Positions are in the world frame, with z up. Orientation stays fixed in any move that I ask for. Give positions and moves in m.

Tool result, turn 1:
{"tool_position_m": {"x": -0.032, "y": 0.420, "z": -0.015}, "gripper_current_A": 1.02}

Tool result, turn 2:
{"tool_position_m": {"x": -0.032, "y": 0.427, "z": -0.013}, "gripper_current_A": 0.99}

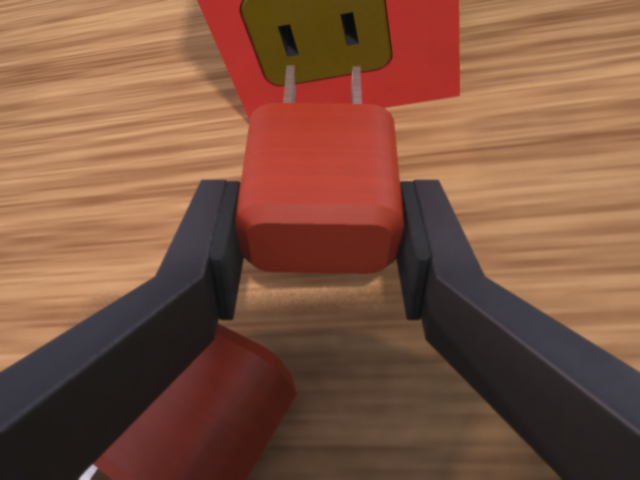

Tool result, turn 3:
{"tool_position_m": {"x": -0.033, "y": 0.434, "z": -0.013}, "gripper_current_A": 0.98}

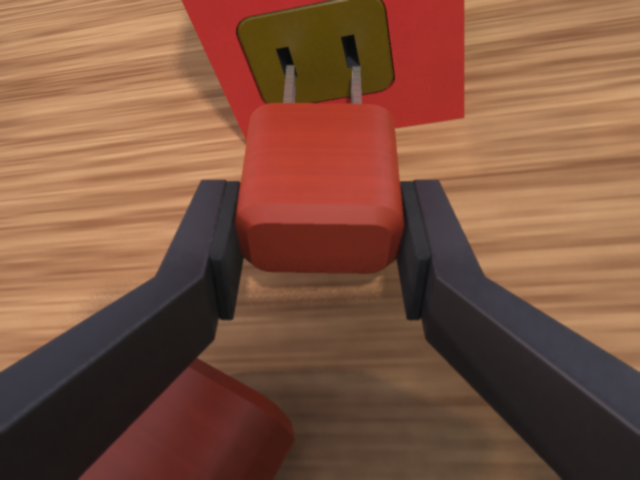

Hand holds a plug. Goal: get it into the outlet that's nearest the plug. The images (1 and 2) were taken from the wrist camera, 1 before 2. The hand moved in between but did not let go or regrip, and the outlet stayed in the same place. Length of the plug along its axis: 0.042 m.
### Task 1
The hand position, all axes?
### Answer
{"x": -0.033, "y": 0.434, "z": -0.013}

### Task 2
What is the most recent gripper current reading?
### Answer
0.98 A
